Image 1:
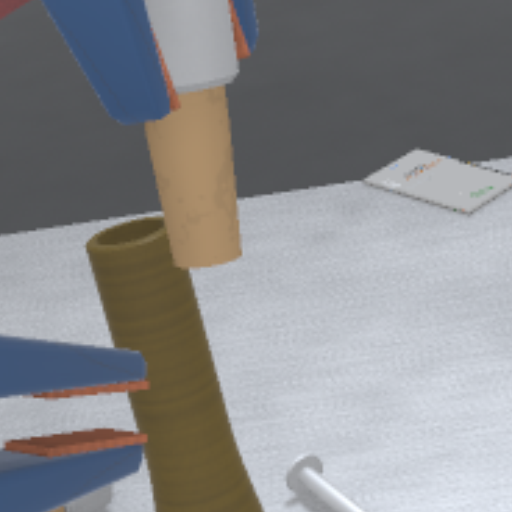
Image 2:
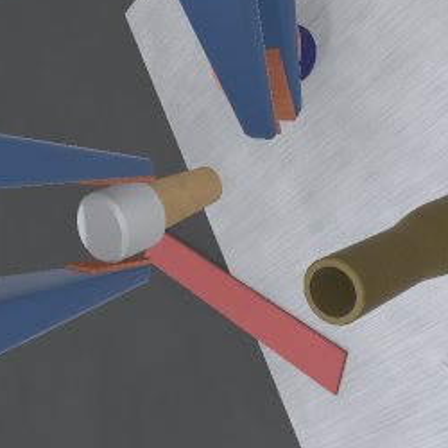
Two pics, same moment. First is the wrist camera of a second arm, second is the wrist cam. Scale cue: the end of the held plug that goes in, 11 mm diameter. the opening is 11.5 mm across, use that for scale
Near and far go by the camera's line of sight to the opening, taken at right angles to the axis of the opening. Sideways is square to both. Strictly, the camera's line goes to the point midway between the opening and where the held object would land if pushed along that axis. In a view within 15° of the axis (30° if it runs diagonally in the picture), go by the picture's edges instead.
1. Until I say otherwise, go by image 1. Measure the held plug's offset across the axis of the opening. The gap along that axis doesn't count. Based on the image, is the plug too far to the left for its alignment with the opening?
No
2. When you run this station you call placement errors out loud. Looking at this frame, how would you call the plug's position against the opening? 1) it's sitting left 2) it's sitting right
2
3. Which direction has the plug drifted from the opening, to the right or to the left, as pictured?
It has drifted to the right.
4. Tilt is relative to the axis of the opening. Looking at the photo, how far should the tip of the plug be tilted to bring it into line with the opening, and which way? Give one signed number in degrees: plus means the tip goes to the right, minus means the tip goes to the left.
6°
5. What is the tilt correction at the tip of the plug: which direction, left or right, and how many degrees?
Right, 6°
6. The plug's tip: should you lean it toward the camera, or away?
away
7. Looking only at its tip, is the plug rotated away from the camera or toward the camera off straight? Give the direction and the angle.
Toward the camera, 4°
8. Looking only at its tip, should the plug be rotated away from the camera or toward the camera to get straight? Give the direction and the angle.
Away from the camera, 4°
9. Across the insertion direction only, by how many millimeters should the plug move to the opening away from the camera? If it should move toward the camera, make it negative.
+36.7 mm
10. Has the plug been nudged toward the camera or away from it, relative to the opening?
Toward it
